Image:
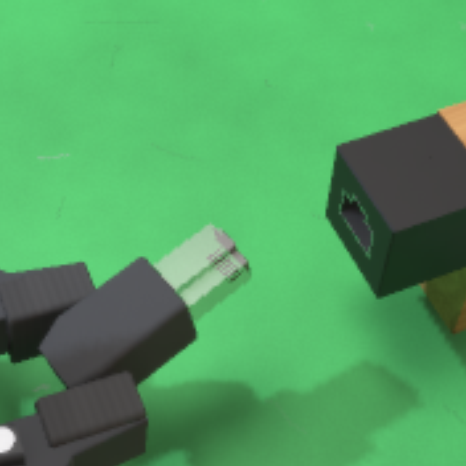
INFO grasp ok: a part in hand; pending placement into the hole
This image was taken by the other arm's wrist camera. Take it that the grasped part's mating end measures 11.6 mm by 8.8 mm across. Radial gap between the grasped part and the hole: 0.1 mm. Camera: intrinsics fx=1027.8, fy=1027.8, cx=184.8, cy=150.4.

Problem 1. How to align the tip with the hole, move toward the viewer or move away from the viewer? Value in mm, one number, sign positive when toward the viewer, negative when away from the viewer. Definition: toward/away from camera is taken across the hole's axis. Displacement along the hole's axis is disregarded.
-1.9
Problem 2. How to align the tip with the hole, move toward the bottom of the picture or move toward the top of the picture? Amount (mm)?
2.9 mm down
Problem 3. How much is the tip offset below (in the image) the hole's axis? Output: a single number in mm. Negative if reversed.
-2.9
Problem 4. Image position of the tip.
(231, 249)
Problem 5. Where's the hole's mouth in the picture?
(356, 223)
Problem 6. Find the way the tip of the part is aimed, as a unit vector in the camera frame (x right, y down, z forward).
[0.78, -0.56, 0.26]
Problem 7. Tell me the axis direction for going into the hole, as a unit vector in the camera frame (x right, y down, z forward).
[0.93, -0.28, 0.25]
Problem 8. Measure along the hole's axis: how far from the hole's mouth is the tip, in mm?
27.0 mm
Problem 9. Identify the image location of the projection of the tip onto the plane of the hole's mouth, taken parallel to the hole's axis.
(354, 208)
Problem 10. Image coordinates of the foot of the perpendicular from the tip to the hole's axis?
(234, 264)
